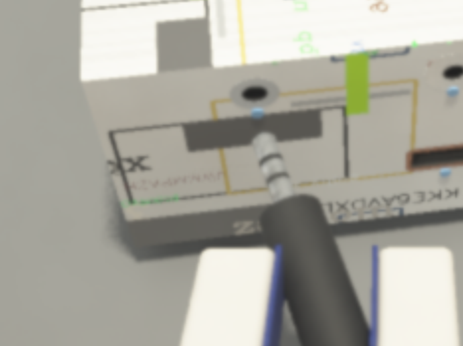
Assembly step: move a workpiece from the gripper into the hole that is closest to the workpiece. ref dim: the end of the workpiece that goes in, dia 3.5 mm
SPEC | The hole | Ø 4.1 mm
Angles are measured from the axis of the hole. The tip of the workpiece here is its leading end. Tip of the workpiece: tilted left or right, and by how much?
Left by 11.8°
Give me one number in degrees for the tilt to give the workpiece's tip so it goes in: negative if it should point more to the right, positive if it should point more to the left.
-11.8°
